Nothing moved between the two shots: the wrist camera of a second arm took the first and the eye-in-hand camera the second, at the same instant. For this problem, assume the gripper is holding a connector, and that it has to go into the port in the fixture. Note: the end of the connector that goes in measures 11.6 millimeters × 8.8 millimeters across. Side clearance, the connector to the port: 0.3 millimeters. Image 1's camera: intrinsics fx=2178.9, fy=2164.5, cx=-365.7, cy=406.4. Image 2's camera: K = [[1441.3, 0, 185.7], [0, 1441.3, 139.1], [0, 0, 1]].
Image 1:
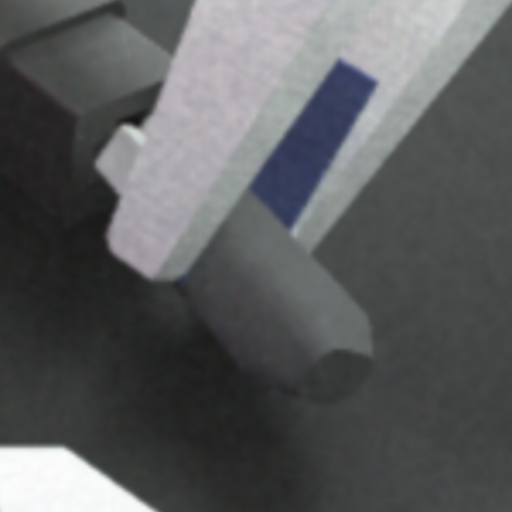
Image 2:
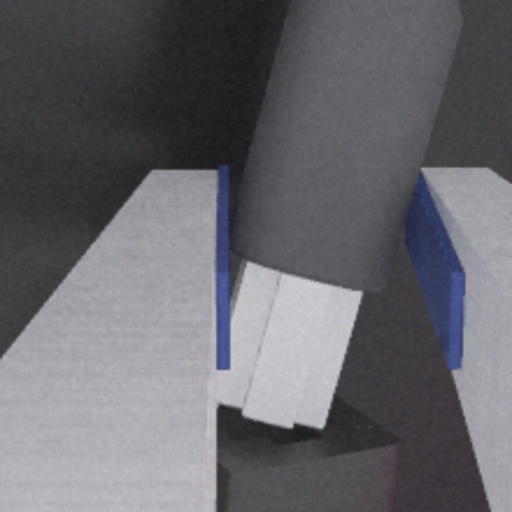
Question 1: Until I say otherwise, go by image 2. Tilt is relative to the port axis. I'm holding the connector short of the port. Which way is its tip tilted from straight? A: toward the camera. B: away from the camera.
A

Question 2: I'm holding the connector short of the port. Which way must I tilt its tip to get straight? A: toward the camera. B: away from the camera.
B

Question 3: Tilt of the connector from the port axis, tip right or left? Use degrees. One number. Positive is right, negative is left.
-10

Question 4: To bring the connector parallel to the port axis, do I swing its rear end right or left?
left

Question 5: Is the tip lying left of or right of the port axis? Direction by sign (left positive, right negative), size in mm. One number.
0.6

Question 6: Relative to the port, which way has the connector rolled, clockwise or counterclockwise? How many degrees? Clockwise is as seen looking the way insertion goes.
clockwise, 30°

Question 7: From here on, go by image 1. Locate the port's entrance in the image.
(126, 148)

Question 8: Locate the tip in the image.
(137, 152)

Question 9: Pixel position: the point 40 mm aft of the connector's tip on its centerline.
(298, 335)

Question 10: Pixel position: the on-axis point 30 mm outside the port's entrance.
(282, 269)

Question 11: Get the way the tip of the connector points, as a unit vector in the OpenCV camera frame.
[-0.33, -0.64, 0.69]

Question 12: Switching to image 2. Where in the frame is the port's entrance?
(269, 418)

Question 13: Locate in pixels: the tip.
(264, 405)

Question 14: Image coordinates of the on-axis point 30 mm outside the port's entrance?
(295, 129)

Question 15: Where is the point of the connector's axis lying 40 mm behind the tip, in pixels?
(372, 21)

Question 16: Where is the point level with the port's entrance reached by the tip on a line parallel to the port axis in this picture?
(263, 418)

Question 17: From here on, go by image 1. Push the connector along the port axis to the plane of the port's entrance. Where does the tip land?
(130, 147)

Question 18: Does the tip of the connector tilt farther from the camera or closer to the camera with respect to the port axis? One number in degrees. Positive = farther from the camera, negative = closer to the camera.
9

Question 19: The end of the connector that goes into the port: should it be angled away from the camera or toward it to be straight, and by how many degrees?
Toward the camera, 9°

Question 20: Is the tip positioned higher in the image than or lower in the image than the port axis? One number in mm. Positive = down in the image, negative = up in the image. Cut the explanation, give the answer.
-0.4
